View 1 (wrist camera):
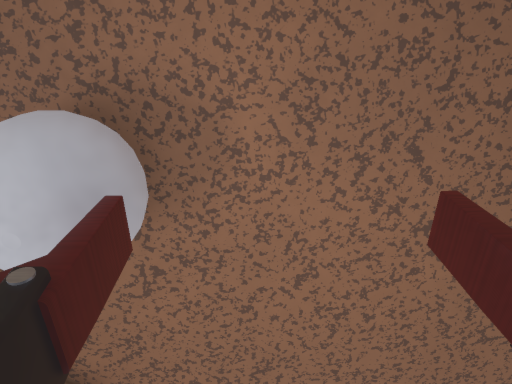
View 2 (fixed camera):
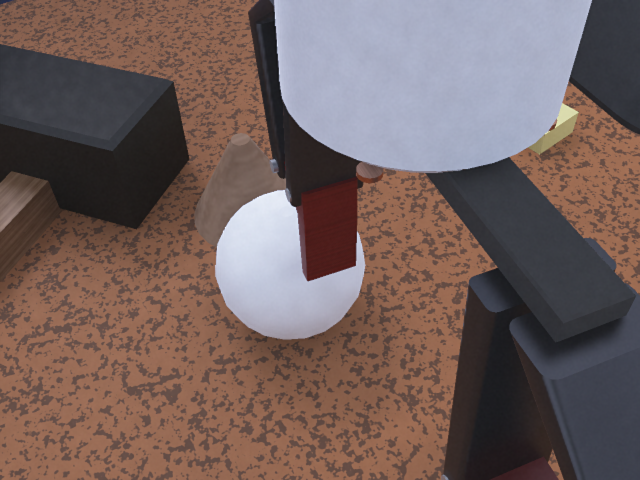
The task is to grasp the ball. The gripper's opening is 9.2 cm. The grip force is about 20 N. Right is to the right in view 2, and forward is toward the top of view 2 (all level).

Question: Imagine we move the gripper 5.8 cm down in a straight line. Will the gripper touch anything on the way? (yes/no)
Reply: yes
